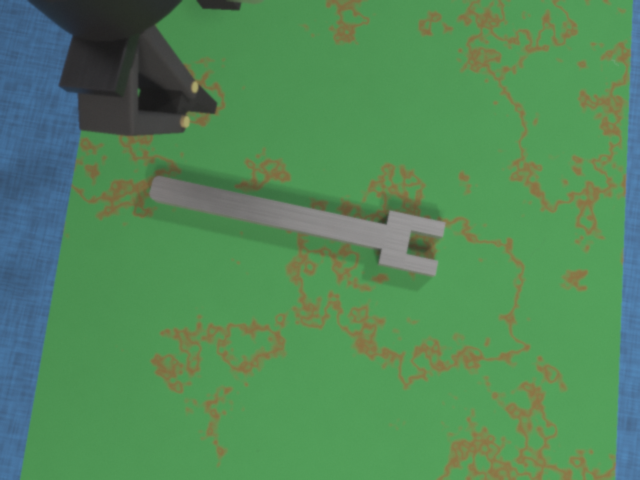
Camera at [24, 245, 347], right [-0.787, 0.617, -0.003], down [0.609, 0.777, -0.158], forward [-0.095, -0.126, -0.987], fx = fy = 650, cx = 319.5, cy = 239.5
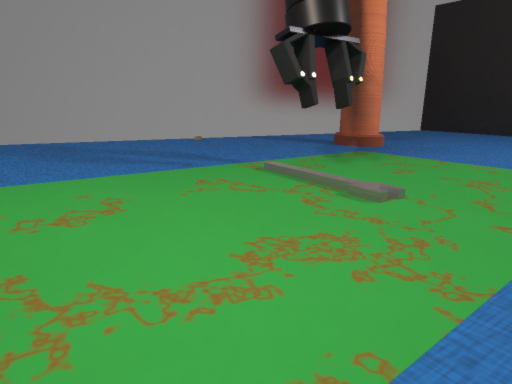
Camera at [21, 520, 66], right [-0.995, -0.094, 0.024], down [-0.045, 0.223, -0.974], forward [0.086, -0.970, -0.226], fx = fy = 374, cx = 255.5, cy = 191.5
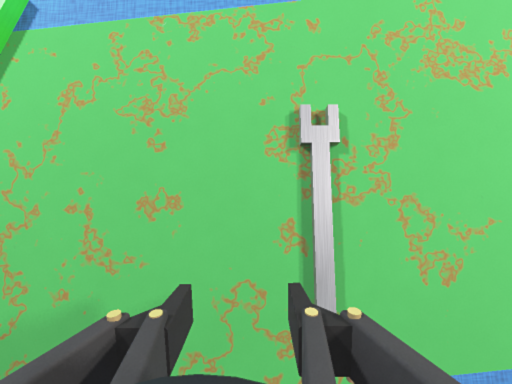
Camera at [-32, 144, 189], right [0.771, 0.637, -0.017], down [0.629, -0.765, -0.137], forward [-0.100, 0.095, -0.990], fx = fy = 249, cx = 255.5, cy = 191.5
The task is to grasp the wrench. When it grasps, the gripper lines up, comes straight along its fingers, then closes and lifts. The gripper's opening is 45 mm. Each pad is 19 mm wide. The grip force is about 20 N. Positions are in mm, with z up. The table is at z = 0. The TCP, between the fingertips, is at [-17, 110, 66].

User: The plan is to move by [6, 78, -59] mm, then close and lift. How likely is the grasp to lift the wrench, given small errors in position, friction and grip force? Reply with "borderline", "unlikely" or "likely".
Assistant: likely

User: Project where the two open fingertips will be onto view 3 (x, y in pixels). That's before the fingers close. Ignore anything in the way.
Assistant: [290, 197] and [352, 196]

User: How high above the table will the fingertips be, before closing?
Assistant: 8 mm

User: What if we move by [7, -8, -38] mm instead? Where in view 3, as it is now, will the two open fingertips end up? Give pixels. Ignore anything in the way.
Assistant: [208, 303] and [281, 302]

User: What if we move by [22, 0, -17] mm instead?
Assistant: [232, 321] and [317, 320]

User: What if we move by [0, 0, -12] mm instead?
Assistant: [198, 296] and [285, 295]
